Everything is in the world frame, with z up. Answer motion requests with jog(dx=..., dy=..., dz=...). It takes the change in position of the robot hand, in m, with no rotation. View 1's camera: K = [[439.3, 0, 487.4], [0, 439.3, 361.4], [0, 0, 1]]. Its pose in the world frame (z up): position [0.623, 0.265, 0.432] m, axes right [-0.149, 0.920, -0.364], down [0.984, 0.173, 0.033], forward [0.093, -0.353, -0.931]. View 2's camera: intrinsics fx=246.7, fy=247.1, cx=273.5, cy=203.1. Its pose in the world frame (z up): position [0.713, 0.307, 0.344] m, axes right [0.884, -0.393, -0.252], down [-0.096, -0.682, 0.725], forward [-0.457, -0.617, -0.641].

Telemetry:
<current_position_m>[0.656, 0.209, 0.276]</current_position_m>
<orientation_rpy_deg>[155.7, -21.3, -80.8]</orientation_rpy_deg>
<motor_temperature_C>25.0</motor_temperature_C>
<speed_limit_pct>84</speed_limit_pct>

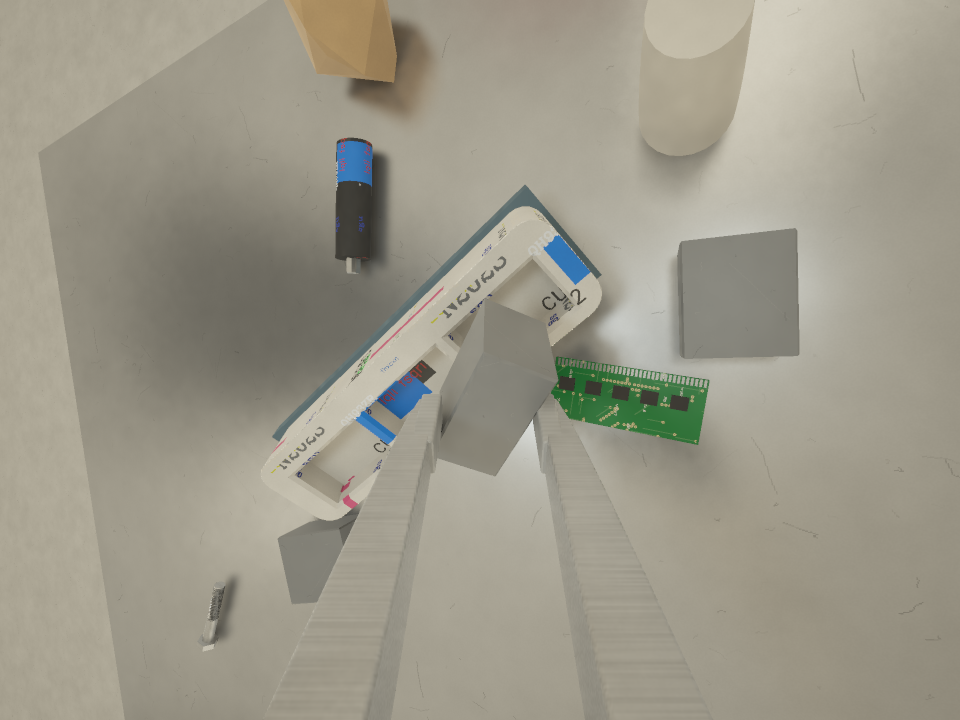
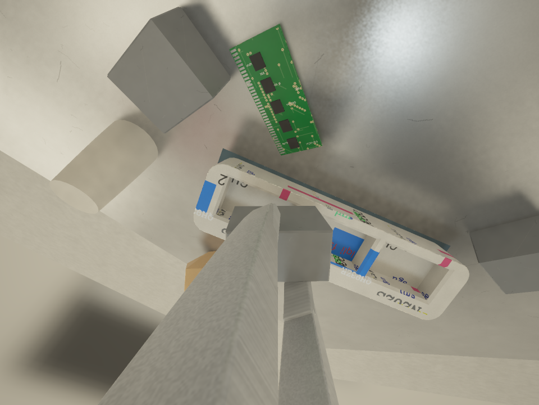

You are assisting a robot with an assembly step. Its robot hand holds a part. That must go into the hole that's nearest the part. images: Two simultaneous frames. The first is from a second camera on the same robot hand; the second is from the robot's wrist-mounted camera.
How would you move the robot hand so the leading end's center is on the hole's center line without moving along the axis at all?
jog(dx=-0.011, dy=0.009, dz=0.000)
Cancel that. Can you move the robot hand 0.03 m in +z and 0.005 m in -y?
jog(dx=0.000, dy=-0.005, dz=0.030)
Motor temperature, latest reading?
25.0 C
